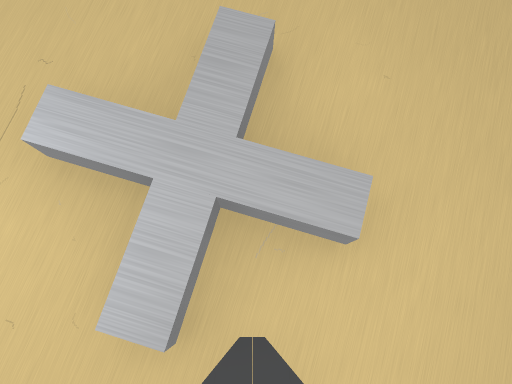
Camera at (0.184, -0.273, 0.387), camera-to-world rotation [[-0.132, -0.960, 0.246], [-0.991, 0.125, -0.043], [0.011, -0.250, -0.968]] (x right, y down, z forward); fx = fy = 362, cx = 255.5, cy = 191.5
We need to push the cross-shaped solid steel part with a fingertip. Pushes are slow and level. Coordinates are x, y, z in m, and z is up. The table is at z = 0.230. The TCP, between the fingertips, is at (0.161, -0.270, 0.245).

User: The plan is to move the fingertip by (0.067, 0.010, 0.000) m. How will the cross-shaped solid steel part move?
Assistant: It slides along with almost no turn.

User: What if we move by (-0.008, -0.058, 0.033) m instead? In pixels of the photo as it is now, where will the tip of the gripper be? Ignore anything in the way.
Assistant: (464, 374)

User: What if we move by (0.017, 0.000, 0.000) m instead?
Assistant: (246, 303)
